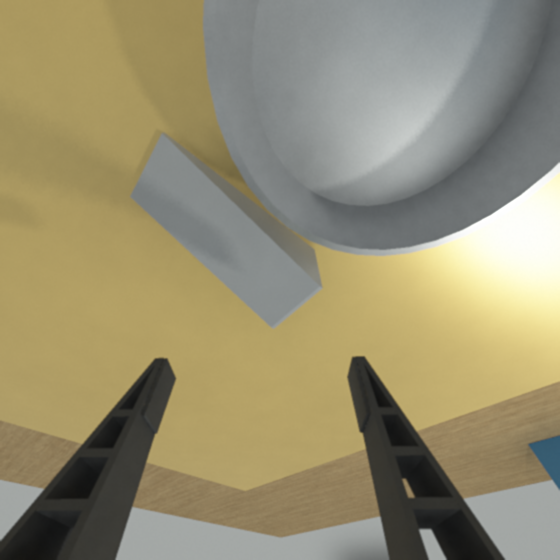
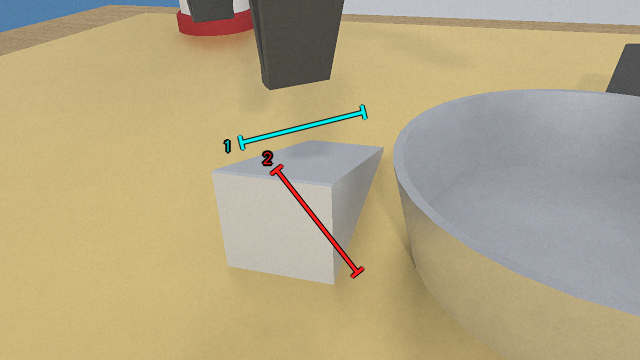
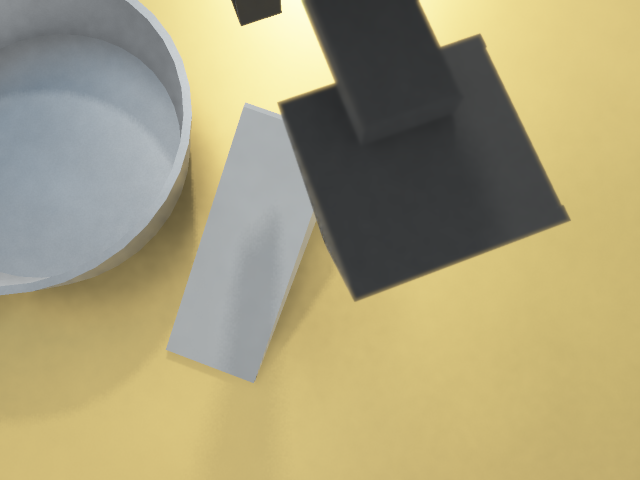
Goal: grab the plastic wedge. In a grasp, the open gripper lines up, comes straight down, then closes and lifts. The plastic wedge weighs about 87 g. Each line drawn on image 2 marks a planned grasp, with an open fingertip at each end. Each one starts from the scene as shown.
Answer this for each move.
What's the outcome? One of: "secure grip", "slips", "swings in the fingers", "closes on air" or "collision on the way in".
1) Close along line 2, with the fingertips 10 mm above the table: collision on the way in
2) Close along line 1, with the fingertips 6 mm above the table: closes on air
